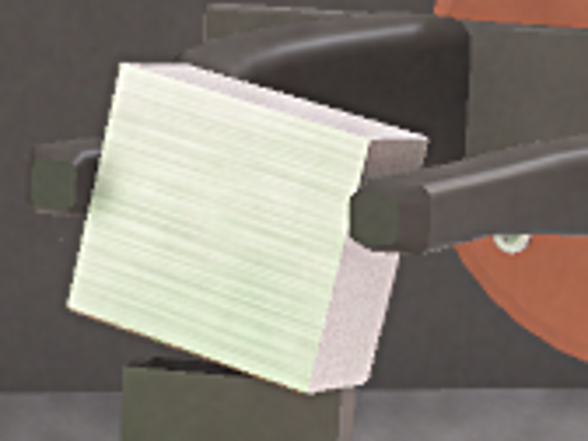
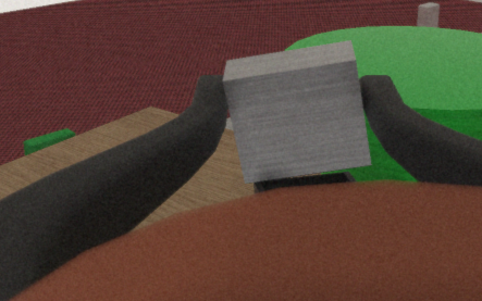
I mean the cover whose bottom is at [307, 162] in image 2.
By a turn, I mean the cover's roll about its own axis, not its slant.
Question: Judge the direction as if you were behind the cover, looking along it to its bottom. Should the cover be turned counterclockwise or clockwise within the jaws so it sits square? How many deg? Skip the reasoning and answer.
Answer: counterclockwise, 2°
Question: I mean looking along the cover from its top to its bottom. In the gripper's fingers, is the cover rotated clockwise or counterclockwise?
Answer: clockwise
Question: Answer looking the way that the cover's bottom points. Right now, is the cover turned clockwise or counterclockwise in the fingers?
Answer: clockwise
